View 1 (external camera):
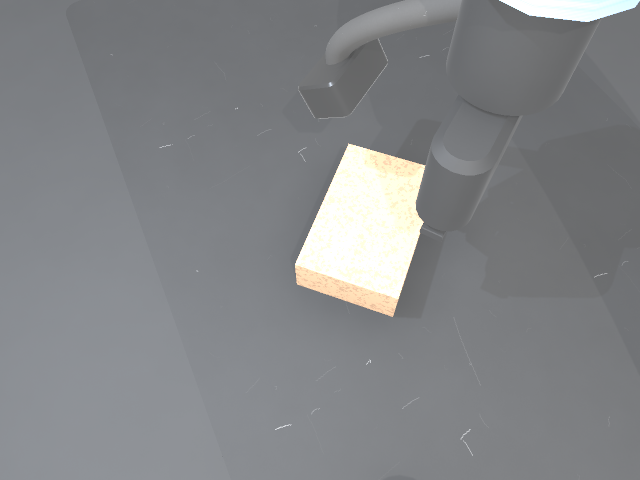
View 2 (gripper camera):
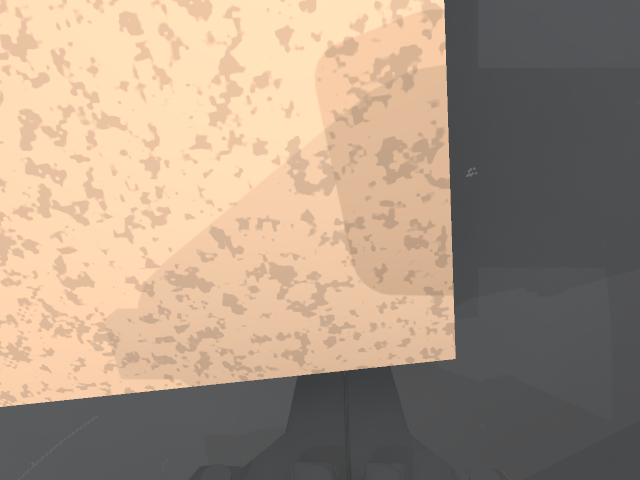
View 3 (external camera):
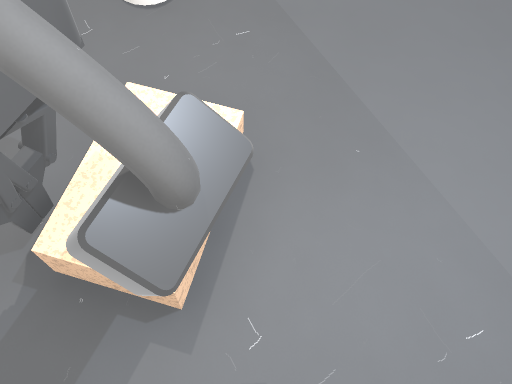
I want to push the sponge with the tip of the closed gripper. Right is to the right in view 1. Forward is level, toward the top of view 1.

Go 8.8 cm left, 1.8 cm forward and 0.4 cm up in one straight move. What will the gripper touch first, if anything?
The sponge
